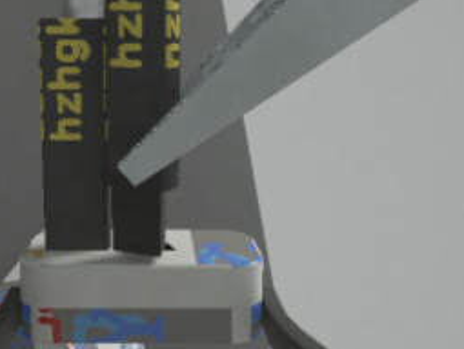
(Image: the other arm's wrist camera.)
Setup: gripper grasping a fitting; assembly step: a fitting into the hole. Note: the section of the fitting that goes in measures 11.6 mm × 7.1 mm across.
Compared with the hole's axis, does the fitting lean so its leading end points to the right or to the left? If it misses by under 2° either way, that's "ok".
ok
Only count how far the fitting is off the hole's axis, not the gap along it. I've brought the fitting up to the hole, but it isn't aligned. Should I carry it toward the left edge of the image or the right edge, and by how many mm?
The right edge, 2 mm
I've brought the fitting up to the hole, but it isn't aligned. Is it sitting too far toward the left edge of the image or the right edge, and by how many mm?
The left edge, 2 mm
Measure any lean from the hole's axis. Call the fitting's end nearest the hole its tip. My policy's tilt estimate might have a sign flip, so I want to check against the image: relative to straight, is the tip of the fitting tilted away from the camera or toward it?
The tip is tilted away from the camera.
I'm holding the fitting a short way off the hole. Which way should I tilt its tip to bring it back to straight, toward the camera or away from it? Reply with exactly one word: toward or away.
toward
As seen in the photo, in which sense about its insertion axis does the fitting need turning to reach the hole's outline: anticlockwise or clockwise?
anticlockwise
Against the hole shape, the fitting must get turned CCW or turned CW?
CCW
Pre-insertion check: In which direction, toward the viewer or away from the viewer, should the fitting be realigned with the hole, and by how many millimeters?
Away from the viewer, 8 mm
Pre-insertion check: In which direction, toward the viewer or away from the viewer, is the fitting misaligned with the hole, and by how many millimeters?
Toward the viewer, 8 mm
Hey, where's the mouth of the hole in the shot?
[151, 246]
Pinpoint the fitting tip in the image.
[143, 249]
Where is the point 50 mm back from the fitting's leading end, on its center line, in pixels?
[142, 13]
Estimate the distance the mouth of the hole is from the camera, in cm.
16.1 cm
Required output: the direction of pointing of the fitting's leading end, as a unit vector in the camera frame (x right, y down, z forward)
[0.00, 0.97, 0.24]
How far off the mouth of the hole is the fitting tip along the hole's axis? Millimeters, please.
2 mm
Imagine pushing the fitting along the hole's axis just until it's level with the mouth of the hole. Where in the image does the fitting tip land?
[143, 256]
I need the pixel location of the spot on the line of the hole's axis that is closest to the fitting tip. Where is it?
[151, 240]
